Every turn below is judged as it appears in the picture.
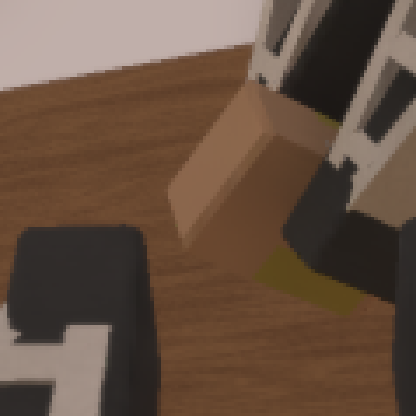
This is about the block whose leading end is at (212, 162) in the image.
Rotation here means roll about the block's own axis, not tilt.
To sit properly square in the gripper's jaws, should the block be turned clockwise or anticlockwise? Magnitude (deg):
anticlockwise, 12°
